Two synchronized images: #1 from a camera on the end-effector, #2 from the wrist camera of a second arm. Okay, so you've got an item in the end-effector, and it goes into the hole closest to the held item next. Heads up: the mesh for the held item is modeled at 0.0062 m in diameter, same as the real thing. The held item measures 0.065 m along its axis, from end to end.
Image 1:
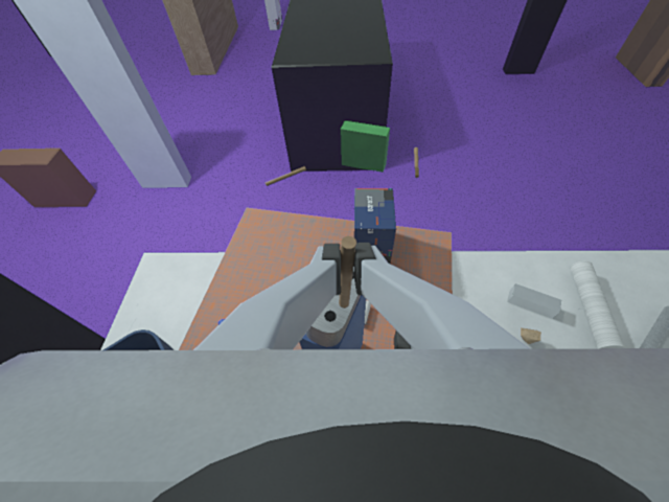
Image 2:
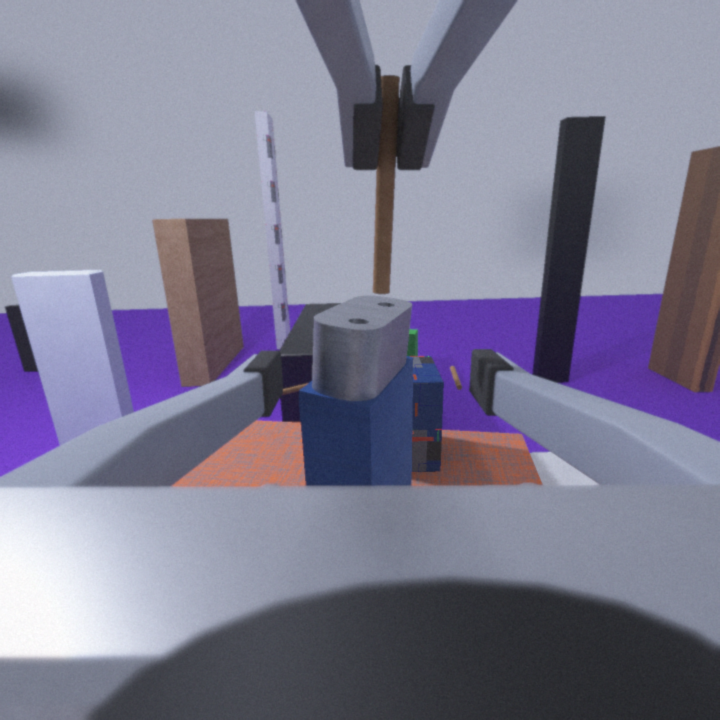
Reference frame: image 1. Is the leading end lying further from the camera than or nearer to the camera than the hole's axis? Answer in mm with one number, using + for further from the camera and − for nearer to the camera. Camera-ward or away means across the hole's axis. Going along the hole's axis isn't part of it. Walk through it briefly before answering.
Image 1: leading end at (344, 303), hole at (330, 316)
Image 2: leading end at (381, 292), hole at (358, 321)
Let g be the gap along the axis, d the offset away from image 1's camera, and s the offset to the right in image 1
s ≈ 6.9 mm
In image 1 it looks 8.0 mm out along the axis: 0.39 g + 0.92 d - 0.04 s = 8.0
In image 2 it looks 10.8 mm out along the axis: 0.96 g + 0.27 d - 0.02 s = 10.8
Solving: g = 10.1 mm, d = 4.7 mm
Answer: 4.7

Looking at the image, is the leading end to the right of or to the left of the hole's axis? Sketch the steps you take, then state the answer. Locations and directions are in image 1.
Leading end at (344, 303), hole at (330, 316)
Gap along the axis ≈ 10.0 mm
Pushed straight in, it lands at (342, 310)
Its miss has a component of 11.5 px to the right
Scale that way ≈ 1.67 px/mm
Offset = 11.5 / 1.67 = 6.9 mm
Answer: Right

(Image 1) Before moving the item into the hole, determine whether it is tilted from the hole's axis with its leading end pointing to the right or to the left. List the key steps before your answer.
Leading end at (344, 303)
50 mm back along its center line: (347, 260)
If it were straight, that would be at (352, 256)
The difference has a component of 4.7 px to the left
At about 2.22 px/mm, that's 4.7 / 2.22 = 2.1 mm
Its rear end leans asin(2.1 / 50) = 2° that way, so its leading end points to the right
Answer: Right

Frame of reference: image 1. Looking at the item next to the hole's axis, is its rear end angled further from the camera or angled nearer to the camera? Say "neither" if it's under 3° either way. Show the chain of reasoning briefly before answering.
If it were straight, the item would be seen about 25° from end-on
It's seen about 23° from end-on
Its rear end leans 25 - 23 = 2° nearer to the camera, so its leading end points further from the camera
Answer: neither
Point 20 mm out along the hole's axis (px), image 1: (331, 301)
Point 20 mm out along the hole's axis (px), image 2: (362, 264)
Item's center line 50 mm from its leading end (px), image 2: (387, 133)
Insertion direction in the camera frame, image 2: [-0.07, 0.93, 0.35]
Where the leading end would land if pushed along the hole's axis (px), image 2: (378, 319)

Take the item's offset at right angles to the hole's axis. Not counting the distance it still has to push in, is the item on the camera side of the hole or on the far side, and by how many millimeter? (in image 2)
On the far side, 4.3 mm.

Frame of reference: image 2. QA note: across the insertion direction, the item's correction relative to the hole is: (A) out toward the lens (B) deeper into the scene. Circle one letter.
A
